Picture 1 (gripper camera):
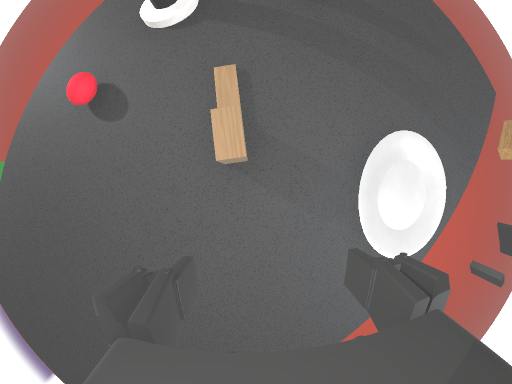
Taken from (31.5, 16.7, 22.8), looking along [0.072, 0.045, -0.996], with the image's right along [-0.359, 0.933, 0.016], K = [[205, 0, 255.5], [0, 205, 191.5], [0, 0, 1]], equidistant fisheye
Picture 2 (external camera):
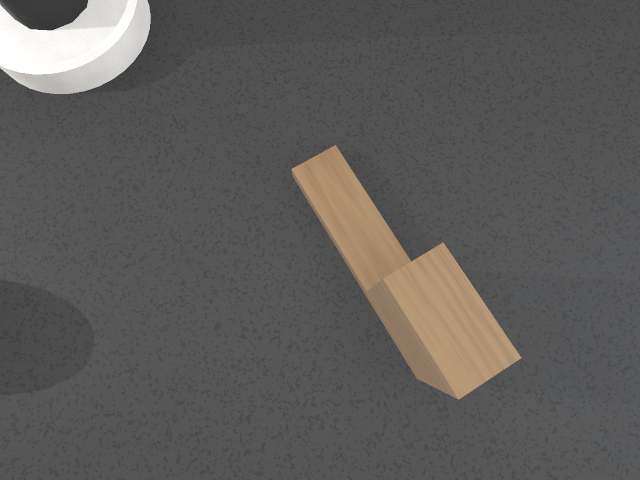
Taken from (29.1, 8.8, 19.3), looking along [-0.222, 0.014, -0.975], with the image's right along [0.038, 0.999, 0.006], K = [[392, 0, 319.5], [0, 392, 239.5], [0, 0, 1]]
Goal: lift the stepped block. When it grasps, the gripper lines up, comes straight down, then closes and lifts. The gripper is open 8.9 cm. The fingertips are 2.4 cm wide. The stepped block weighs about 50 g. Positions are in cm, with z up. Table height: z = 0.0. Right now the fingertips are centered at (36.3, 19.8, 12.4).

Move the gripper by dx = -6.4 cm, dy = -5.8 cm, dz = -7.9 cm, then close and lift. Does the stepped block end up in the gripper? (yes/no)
yes

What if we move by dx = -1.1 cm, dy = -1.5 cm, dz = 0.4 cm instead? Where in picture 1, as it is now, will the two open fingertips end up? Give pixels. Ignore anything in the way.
(174, 252) and (335, 247)

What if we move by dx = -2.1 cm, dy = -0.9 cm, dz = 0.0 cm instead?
(191, 238) and (349, 231)

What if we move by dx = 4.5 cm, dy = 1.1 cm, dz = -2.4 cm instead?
(202, 311) and (317, 306)

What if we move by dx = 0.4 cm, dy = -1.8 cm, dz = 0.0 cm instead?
(166, 268) and (317, 266)

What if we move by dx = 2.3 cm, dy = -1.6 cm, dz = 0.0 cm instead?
(163, 293) and (306, 293)

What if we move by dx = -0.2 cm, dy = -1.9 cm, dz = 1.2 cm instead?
(159, 267) and (328, 265)

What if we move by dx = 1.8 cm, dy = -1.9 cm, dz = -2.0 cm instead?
(171, 271) and (299, 271)

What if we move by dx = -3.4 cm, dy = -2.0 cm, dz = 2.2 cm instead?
(162, 217) and (361, 210)
